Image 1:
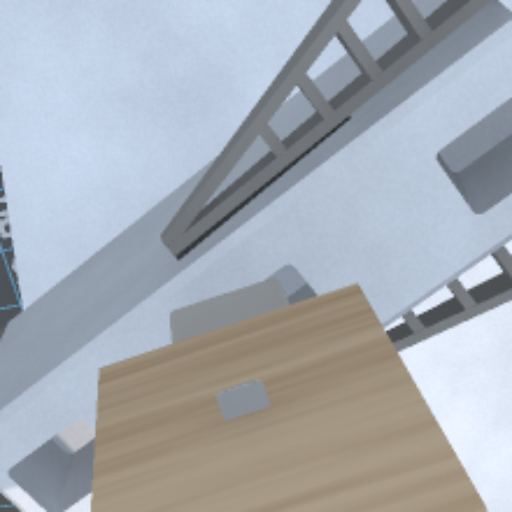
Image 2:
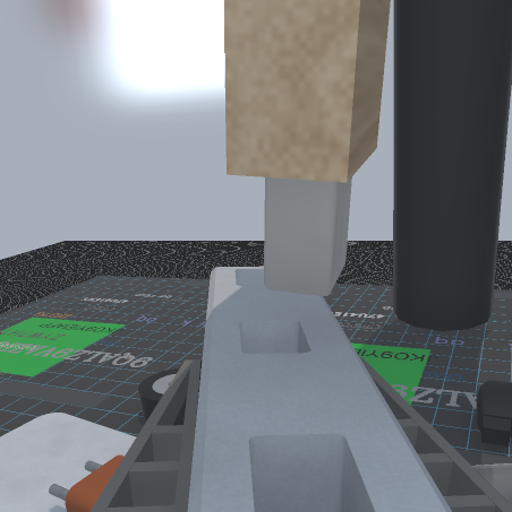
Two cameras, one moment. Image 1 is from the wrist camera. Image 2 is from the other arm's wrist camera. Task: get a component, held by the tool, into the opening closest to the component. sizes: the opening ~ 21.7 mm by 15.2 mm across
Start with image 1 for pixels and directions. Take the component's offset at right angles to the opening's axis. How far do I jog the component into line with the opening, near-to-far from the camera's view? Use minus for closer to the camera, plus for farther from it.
+5 mm

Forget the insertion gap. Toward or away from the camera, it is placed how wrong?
Too much toward the camera

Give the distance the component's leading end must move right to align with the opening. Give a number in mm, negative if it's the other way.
7

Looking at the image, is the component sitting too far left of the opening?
Yes

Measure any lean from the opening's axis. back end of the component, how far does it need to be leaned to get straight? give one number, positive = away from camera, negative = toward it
+4°

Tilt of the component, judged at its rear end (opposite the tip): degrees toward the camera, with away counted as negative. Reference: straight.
4°

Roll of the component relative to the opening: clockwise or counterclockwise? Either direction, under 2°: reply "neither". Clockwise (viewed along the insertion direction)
clockwise

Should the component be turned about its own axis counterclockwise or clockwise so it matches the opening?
counterclockwise
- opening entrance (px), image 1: [269, 321]
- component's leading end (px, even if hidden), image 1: [234, 328]
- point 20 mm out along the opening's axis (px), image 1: [272, 366]
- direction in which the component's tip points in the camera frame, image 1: [-0.12, -0.46, 0.88]
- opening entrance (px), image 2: [272, 335]
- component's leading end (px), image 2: [306, 276]
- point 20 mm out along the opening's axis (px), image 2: [273, 251]
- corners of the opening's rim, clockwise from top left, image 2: [239, 320], [298, 319], [312, 352], [241, 354]
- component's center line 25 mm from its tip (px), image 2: [311, 167]
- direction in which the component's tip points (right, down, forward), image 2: [0.00, 0.91, 0.41]
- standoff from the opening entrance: 13 mm
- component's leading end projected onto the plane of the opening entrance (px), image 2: [304, 331]
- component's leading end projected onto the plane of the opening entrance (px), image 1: [235, 299]
